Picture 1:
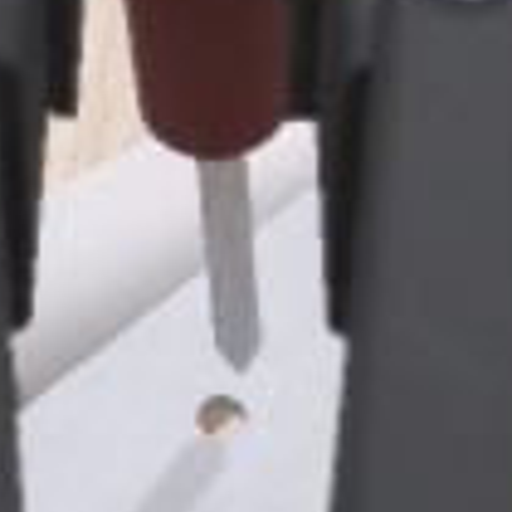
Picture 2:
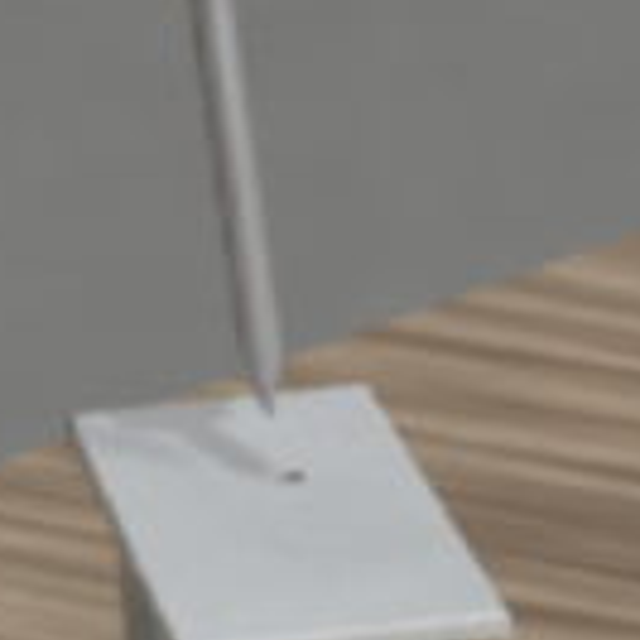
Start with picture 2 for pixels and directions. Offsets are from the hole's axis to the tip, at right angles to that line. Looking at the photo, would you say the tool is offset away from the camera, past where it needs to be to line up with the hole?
No

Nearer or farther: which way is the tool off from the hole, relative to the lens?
Nearer

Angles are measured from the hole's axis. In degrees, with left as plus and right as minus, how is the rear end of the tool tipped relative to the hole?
+4.3°

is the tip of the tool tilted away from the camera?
no

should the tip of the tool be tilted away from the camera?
yes

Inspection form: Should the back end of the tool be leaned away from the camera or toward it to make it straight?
The back end should be leaned 9.6° toward the camera.
